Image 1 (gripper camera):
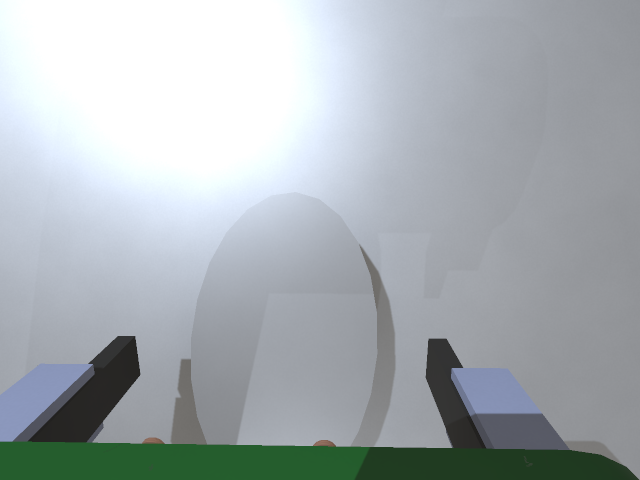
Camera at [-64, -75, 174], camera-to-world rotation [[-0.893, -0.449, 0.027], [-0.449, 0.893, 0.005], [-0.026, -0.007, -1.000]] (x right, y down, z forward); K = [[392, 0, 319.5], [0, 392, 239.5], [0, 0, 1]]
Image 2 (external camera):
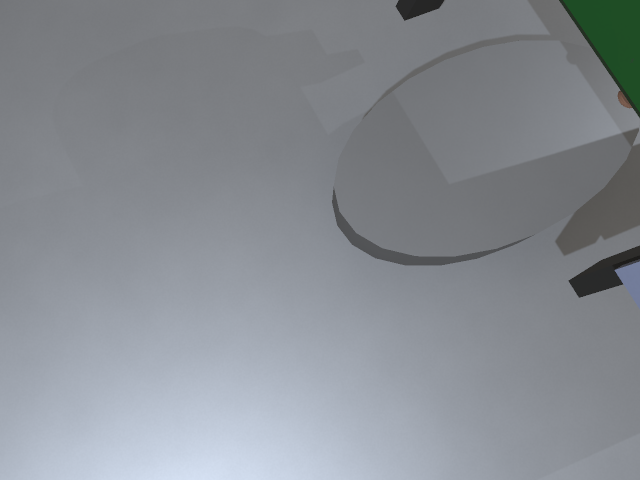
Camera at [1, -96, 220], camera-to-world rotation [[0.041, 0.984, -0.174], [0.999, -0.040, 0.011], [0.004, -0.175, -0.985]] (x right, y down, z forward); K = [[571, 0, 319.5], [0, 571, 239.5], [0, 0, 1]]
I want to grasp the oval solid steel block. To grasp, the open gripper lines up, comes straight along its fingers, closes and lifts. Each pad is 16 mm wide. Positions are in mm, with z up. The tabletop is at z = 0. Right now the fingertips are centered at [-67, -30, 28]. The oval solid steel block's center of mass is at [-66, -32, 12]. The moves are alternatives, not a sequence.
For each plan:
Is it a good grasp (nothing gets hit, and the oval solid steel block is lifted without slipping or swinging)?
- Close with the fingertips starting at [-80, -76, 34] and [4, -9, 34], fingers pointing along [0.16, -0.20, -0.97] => No
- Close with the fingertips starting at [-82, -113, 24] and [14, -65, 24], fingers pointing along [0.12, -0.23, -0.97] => No
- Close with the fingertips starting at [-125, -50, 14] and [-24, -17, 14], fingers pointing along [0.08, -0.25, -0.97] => Yes
